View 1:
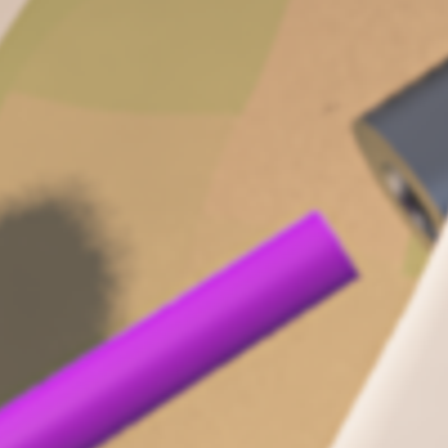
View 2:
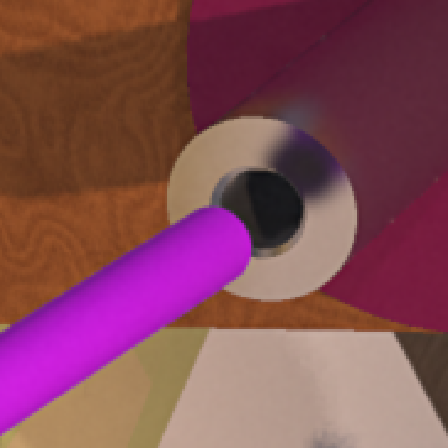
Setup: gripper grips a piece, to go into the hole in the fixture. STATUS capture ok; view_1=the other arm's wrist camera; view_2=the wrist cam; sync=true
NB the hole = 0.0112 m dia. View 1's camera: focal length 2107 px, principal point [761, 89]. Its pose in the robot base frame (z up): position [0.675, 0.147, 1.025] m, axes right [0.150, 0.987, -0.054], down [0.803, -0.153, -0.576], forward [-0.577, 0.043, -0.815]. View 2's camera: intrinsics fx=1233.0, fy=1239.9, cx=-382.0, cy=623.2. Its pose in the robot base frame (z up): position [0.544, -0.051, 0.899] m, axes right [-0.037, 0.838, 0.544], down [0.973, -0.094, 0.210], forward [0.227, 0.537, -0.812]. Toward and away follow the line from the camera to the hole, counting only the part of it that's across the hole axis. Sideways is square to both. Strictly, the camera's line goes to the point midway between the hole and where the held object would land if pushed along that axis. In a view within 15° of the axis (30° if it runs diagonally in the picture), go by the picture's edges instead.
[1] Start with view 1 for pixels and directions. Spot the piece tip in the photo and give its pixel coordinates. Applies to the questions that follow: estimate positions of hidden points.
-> [338, 243]

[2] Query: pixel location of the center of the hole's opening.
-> [410, 202]

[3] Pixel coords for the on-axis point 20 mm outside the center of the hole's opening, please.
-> [277, 294]

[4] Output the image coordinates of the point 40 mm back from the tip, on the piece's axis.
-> [53, 427]

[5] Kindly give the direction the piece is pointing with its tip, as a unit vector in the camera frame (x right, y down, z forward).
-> [0.81, -0.53, 0.25]

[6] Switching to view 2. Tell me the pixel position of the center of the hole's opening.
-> [256, 212]

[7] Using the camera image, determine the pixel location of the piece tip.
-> [214, 245]

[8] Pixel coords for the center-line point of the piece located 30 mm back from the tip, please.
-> [55, 348]

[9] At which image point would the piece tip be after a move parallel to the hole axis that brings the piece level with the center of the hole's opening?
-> [258, 207]

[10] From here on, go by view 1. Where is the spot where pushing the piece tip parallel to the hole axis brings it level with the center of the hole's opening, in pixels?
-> [406, 196]

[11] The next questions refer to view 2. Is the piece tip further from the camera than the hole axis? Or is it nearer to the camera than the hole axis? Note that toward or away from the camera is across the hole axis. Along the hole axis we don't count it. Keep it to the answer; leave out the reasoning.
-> nearer

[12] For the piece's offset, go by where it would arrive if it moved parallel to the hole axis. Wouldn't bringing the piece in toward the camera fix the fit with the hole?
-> No

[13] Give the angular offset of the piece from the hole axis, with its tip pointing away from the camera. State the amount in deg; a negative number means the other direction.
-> 0

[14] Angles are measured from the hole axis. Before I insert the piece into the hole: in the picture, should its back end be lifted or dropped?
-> Dropped

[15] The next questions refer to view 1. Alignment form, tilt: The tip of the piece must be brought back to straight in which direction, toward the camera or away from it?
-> The tip must be brought back 5° away from the camera.

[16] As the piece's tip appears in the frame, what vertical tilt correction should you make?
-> Tip tilted up

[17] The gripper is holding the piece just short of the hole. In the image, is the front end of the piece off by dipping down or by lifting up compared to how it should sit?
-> down
